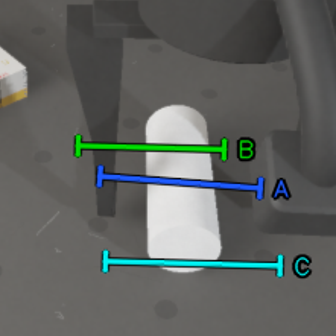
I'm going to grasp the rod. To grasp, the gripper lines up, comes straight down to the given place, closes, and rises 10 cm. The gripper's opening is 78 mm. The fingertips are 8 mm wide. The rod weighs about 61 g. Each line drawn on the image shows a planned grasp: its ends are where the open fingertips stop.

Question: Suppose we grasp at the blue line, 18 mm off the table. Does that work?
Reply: Yes.
